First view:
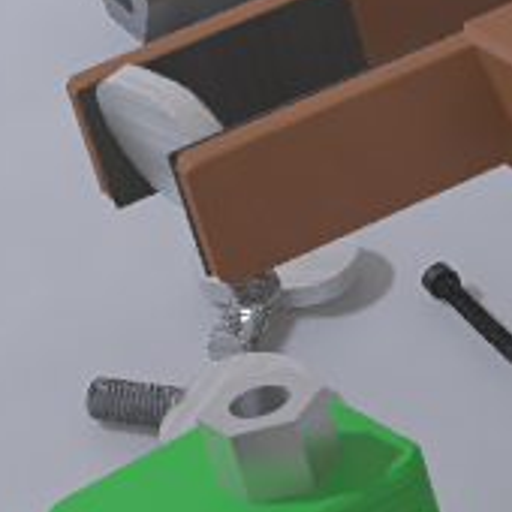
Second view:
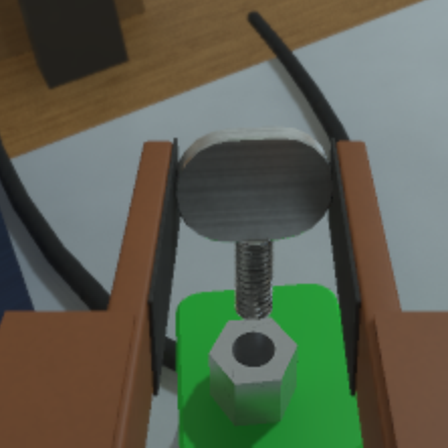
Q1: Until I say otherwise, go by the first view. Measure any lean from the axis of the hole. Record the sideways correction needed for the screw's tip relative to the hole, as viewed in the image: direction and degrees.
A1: Left, 9.2°

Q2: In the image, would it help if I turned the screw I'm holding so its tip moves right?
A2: No

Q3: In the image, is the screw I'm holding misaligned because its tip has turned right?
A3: Yes

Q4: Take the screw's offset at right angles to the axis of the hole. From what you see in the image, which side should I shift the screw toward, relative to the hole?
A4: The left

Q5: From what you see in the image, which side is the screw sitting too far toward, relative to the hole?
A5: The right

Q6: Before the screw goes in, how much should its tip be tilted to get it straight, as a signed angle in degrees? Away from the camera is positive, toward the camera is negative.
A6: -2.6°

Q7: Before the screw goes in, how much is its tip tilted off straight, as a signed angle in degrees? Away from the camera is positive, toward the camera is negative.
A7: +2.6°

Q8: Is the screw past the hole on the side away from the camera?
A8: Yes

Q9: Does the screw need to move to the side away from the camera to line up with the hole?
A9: No

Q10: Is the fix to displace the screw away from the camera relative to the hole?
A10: No
